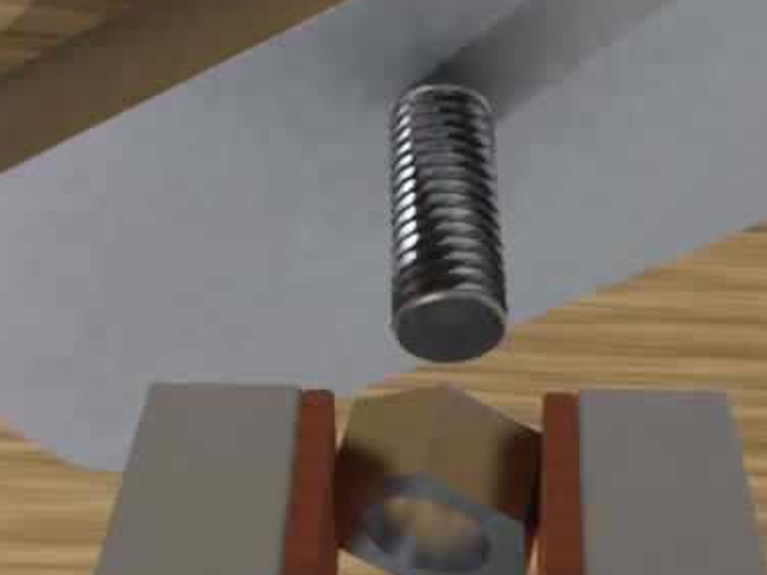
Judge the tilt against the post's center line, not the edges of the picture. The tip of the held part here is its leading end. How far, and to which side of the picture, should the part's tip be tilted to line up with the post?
15.9° to the left

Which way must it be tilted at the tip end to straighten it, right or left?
left

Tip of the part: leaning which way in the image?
Right

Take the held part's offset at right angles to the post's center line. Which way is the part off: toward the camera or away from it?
Away from the camera, 5.7 mm.

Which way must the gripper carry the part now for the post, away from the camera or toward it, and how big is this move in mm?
Toward the camera, 5.7 mm.
